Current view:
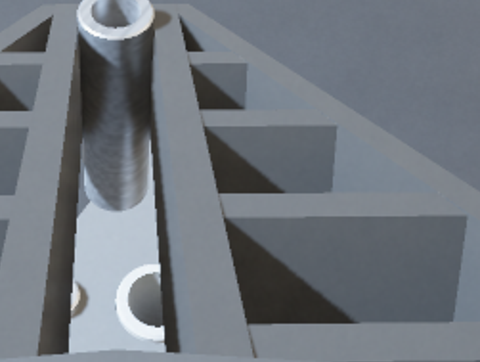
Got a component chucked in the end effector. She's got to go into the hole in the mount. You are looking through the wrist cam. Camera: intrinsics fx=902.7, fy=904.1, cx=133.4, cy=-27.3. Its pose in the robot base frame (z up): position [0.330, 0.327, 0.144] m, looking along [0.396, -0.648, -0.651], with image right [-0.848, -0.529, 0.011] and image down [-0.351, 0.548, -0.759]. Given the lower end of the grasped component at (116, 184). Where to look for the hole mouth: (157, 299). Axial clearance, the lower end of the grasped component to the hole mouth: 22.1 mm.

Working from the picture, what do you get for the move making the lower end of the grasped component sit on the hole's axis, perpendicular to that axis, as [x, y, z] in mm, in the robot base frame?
[-6.3, -0.5, 0.0]
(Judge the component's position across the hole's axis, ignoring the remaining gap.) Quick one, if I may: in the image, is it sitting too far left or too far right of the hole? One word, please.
left
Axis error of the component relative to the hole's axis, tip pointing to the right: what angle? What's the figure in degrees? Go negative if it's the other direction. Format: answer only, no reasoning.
0
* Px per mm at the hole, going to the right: 7.2
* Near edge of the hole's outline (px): (156, 327)
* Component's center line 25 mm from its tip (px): (115, 42)
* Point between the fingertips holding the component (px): (116, 67)
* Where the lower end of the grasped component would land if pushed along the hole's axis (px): (116, 279)
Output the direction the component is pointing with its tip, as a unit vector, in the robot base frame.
[0.00, 0.00, -1.00]
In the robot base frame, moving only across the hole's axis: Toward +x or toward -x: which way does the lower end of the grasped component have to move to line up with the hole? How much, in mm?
-x, 6.3 mm
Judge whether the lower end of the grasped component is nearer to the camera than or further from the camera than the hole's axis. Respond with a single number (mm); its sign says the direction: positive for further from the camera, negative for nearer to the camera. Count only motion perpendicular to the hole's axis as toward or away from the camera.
2.8
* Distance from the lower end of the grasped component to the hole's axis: 6.4 mm
